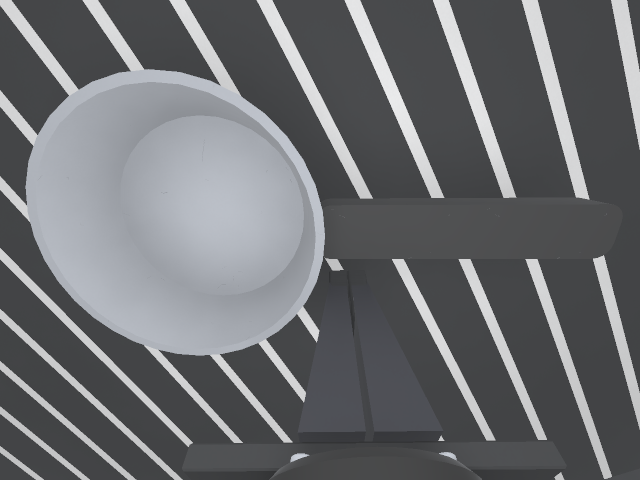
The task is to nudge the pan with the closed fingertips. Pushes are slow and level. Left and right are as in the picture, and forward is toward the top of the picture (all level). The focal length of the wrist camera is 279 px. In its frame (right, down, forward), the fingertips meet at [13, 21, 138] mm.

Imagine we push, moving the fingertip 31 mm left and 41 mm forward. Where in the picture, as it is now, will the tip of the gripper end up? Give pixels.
[281, 199]

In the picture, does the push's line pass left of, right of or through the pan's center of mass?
Right of it

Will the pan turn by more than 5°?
Yes.

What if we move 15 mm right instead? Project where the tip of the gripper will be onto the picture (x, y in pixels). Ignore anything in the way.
[376, 281]
